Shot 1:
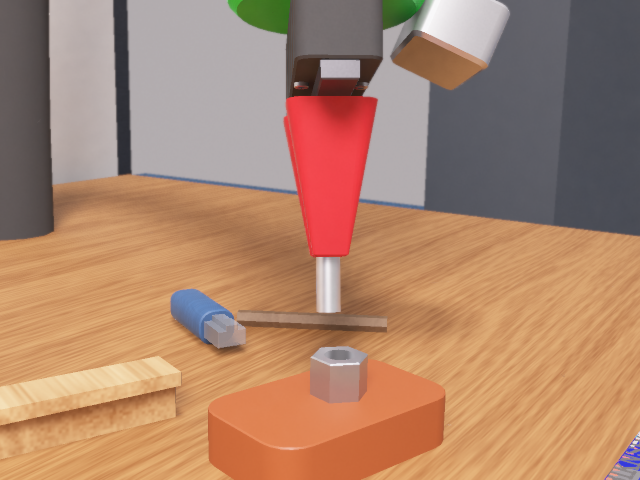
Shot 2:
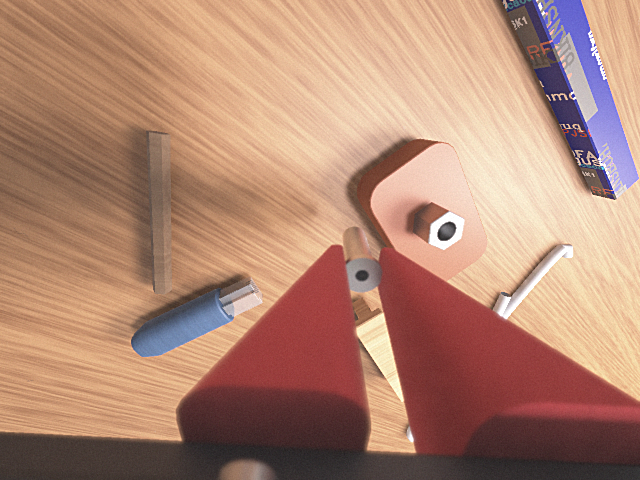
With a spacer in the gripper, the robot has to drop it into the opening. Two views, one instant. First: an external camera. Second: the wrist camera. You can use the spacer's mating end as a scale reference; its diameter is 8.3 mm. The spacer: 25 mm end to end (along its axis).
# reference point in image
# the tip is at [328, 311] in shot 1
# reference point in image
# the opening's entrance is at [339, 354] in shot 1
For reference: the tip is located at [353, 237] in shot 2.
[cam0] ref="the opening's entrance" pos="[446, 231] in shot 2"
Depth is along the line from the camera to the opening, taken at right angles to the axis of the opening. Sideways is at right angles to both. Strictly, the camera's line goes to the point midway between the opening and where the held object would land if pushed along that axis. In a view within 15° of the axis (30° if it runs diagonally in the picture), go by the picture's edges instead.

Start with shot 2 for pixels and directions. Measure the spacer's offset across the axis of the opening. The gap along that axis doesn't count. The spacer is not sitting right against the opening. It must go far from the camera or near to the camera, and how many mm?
Far from the camera, by 31.9 mm.
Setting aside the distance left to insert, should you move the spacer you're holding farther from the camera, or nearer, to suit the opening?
Farther
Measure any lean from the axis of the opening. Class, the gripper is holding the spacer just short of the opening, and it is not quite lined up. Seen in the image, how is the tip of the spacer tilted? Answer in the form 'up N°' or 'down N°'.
up 8.8°
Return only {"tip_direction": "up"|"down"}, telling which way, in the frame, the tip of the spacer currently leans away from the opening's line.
{"tip_direction": "up"}
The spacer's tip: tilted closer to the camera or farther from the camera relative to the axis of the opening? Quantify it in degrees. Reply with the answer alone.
farther, 11.0°
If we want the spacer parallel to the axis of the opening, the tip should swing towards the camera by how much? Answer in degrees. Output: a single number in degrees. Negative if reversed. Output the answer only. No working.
11.0
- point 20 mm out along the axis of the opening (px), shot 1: [341, 289]
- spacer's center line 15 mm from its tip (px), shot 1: [328, 267]
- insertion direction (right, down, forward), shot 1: [-0.02, 0.98, 0.20]
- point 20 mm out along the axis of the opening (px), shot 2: [485, 255]
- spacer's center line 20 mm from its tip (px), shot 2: [360, 266]
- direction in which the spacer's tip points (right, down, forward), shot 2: [0.01, -0.41, 0.91]
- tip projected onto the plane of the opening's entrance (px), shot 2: [352, 235]
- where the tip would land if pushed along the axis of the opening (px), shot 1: [328, 315]
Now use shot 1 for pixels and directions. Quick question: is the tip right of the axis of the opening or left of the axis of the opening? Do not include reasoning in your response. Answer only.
left
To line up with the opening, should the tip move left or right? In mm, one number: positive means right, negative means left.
3.8
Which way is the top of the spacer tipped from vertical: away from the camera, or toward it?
away
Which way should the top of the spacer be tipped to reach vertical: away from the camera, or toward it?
toward
